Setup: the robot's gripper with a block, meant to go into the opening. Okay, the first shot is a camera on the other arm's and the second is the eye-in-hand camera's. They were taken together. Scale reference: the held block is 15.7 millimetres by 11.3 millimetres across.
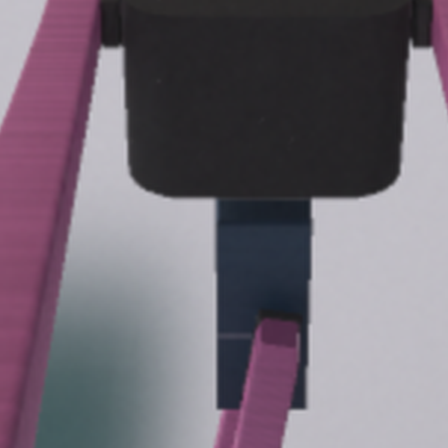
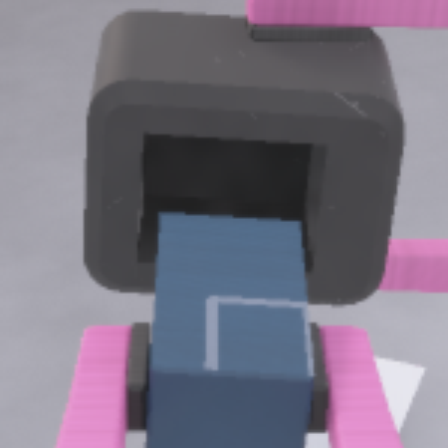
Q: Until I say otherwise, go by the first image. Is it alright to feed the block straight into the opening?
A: Yes. It's lined up and straight, so guide it straight in.
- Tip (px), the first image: (263, 177)
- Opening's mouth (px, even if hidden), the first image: (262, 93)
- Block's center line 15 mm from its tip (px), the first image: (262, 268)
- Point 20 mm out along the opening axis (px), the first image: (261, 221)
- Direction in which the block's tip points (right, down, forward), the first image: [0.00, -0.86, -0.52]
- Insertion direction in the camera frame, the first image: [0.00, -0.86, -0.52]
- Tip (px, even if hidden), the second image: (226, 259)
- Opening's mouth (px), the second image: (230, 204)
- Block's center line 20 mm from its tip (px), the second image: (227, 353)
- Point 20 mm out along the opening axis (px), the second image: (231, 287)
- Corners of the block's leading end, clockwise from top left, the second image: (164, 214), (295, 222), (286, 302), (159, 294)
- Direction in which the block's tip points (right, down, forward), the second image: [0.02, -0.54, 0.84]
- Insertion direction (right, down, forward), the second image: [0.02, -0.54, 0.84]
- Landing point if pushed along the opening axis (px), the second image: (225, 206)
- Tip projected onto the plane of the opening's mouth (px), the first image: (264, 90)
